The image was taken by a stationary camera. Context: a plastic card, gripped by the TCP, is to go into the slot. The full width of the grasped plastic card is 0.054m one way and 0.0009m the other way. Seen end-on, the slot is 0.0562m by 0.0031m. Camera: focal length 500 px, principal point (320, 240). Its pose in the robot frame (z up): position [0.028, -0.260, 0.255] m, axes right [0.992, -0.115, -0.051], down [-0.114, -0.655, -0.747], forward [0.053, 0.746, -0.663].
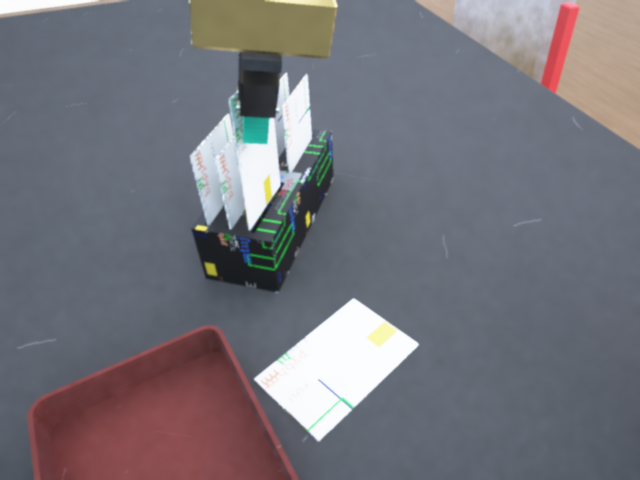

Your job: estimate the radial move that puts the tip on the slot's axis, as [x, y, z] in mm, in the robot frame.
[1.7, 5.3, 0.0]
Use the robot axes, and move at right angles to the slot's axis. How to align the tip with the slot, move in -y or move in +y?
+y
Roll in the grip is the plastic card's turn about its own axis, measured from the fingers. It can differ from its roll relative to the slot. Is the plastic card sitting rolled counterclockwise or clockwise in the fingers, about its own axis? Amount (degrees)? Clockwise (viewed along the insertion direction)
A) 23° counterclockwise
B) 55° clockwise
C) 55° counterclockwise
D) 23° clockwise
D
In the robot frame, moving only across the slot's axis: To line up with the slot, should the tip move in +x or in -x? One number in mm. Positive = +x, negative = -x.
1.7
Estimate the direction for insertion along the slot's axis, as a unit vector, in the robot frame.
[0.00, 0.00, -1.00]
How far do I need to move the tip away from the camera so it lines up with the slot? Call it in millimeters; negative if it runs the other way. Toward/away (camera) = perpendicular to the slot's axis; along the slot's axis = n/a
5.2
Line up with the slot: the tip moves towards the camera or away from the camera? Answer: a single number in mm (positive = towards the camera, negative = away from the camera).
-5.2
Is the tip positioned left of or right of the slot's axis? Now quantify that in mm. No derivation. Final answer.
left, 2.0 mm
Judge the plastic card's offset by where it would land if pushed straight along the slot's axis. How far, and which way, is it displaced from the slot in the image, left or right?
2.0 mm left
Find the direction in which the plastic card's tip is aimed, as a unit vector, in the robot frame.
[-0.02, -0.05, -1.00]
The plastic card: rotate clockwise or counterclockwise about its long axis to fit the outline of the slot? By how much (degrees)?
0°
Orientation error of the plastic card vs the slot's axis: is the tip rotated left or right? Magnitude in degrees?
left, 2°
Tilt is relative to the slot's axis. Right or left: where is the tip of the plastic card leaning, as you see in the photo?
left
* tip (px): (265, 206)
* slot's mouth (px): (268, 205)
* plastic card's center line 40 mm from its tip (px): (258, 153)
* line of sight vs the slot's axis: 53°
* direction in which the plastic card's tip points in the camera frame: [0.03, 0.78, 0.62]
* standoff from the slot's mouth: 4.0 mm
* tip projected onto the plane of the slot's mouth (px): (266, 210)
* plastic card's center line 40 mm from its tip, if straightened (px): (257, 154)
